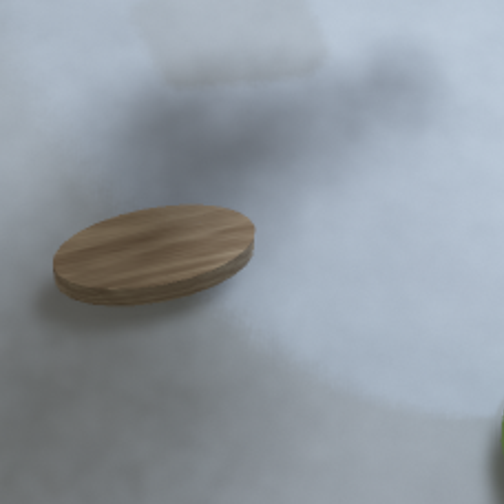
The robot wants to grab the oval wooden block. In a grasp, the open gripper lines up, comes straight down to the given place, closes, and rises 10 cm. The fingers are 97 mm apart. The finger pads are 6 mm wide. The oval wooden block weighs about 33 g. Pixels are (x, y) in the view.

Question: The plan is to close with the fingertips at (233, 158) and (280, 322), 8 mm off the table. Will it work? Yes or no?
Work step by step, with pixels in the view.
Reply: Way in: clear.
The fingers overlap it by 8 mm from their tips.
They only catch its edge, so the first finger pushes it aside.
Answer: No
